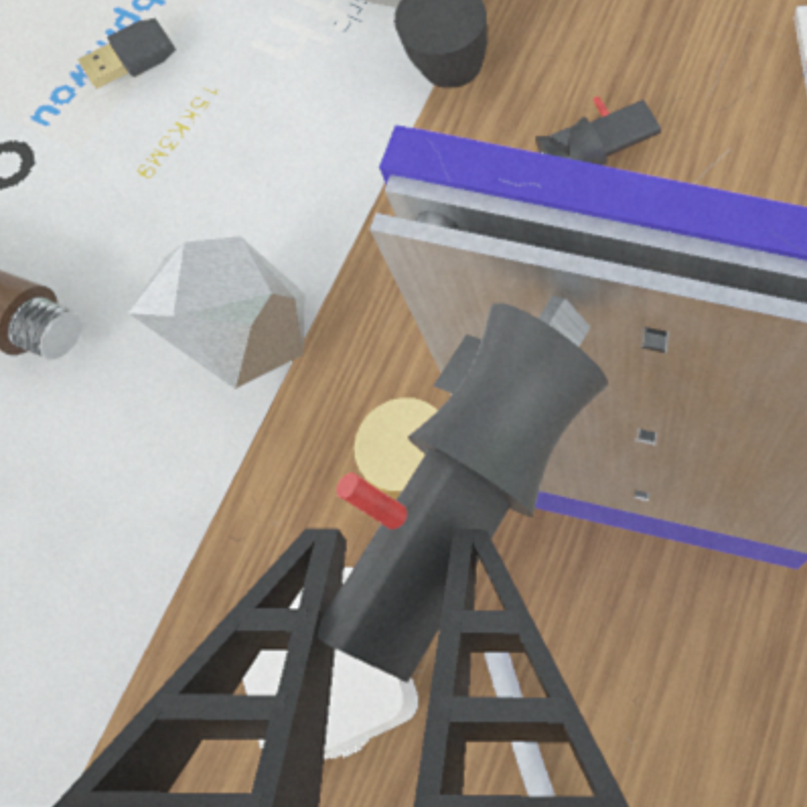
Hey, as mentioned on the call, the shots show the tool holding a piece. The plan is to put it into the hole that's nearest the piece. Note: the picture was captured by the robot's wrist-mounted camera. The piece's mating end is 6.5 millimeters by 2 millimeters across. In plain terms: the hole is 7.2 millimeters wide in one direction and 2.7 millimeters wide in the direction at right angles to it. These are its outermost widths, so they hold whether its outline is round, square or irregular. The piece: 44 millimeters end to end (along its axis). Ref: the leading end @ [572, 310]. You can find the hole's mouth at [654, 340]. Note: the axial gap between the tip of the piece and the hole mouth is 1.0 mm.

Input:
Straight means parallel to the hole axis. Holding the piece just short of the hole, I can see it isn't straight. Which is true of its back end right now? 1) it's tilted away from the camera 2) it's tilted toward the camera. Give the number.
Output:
1
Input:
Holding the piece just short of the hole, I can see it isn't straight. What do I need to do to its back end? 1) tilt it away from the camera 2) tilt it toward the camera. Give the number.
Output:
2
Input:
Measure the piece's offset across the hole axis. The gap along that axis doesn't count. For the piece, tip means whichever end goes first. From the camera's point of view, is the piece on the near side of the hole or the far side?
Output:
The near side.
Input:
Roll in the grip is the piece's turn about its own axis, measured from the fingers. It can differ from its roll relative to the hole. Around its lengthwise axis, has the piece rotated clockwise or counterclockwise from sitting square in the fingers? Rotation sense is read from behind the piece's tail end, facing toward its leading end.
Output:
Counterclockwise
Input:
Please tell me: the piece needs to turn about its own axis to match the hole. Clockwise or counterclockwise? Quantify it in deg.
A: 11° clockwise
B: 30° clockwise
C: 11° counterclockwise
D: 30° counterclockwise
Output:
B
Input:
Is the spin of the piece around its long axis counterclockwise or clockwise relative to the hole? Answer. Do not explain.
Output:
Counterclockwise
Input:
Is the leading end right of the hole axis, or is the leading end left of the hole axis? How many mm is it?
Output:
Left, 10.6 mm
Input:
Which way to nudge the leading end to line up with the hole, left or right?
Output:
Right
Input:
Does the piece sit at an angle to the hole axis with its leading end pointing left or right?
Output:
Right
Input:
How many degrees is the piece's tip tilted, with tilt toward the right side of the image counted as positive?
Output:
16°
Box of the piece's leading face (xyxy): [552, 294, 590, 326]
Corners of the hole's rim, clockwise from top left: [644, 327], [666, 332], [664, 352], [643, 347]
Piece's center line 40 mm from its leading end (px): [382, 624]
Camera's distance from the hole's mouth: 12.7 cm
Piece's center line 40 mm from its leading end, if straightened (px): [476, 664]
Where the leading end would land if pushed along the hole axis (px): [574, 303]
